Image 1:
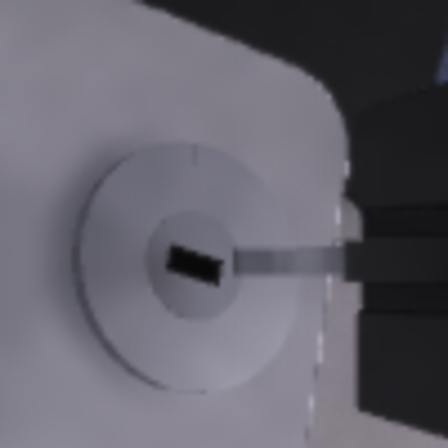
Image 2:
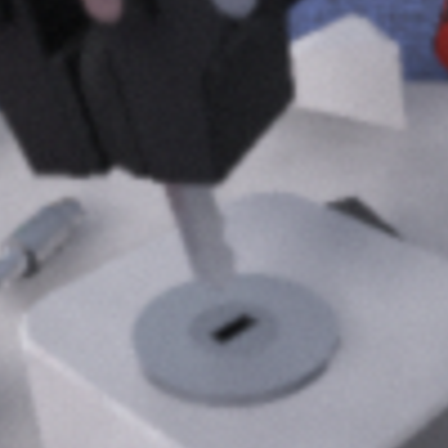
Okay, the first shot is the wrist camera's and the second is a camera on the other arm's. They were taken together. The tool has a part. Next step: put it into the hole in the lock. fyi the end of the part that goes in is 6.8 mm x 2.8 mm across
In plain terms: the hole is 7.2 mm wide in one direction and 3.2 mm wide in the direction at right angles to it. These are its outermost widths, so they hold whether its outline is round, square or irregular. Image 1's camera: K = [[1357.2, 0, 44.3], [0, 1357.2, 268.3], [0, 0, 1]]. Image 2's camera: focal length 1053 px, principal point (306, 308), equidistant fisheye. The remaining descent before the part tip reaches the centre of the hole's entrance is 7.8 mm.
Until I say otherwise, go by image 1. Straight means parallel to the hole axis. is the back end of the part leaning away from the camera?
yes

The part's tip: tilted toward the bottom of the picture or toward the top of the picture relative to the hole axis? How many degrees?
Up, 11°

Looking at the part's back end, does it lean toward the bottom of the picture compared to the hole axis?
Yes

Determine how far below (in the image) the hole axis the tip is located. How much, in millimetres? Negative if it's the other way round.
1

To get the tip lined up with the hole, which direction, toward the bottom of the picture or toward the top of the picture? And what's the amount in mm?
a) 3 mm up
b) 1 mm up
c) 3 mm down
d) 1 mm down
b

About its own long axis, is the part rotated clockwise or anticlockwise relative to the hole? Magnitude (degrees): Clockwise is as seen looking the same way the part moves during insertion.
Anticlockwise, 17°

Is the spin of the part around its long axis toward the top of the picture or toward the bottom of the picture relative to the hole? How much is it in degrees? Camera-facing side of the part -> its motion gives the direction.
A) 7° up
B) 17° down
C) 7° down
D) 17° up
B
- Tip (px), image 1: (239, 261)
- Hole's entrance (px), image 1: (194, 265)
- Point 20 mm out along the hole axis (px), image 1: (298, 233)
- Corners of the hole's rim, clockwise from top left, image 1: (170, 243), (223, 261), (218, 287), (165, 269)
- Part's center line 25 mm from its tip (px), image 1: (419, 260)
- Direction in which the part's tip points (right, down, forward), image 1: [-0.56, 0.00, 0.83]
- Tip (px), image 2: (222, 283)
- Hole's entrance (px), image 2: (234, 328)
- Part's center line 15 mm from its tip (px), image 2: (192, 192)
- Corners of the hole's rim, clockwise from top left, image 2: (207, 335), (244, 313), (260, 322), (223, 345)
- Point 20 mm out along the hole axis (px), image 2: (227, 203)
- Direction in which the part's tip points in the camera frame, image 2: [0.21, 0.77, 0.61]
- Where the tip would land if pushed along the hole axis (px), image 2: (225, 330)
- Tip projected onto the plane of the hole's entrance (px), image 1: (201, 272)

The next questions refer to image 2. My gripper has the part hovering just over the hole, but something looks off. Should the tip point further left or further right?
Further left.
